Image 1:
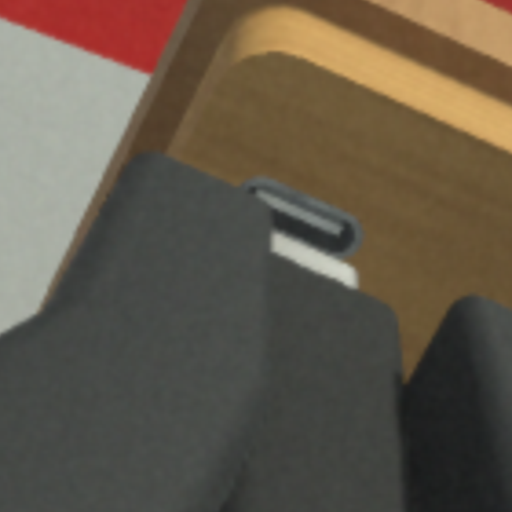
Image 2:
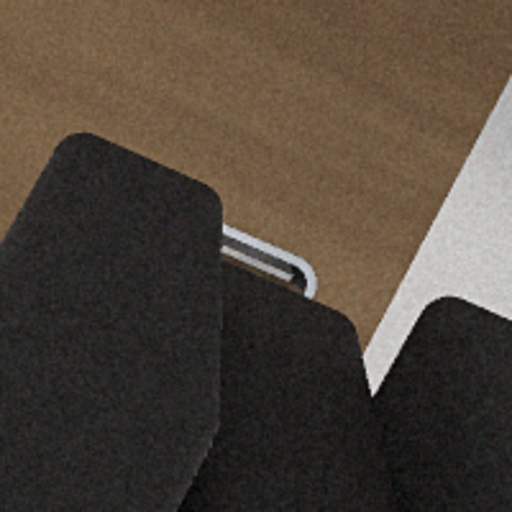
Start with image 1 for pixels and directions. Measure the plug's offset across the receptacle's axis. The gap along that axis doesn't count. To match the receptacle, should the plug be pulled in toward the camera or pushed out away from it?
Pulled in
